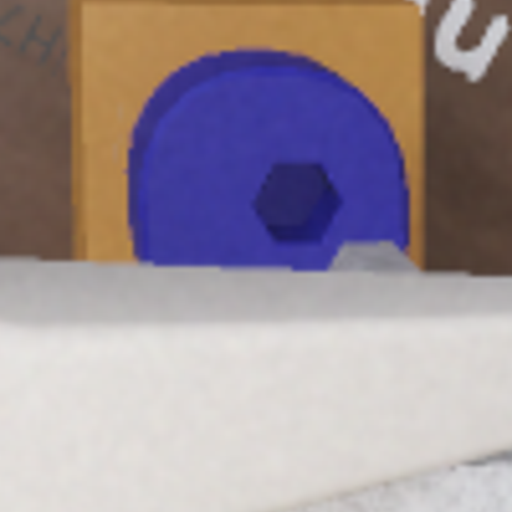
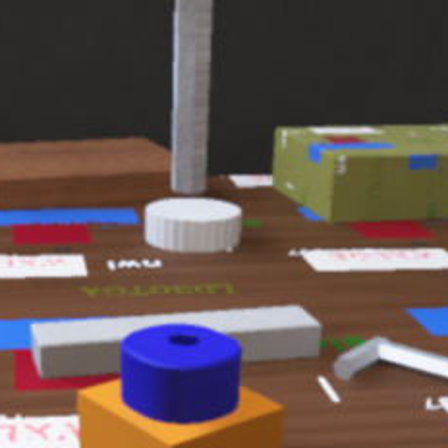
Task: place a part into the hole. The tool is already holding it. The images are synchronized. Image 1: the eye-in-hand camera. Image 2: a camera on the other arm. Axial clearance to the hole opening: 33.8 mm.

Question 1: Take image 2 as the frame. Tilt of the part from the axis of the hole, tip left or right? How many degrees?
0 degrees
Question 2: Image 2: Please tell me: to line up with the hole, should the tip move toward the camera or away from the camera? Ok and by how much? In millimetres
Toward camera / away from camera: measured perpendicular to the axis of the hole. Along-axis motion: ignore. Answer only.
0 mm
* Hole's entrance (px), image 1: [298, 204]
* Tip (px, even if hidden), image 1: [366, 283]
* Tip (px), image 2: [188, 191]
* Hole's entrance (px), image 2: [184, 339]
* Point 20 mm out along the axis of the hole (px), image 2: [187, 254]
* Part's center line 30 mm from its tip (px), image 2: [192, 39]
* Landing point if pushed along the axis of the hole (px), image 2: [184, 339]
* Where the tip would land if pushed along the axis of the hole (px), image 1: [297, 204]
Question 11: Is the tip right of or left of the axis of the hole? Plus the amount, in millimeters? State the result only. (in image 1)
0 mm
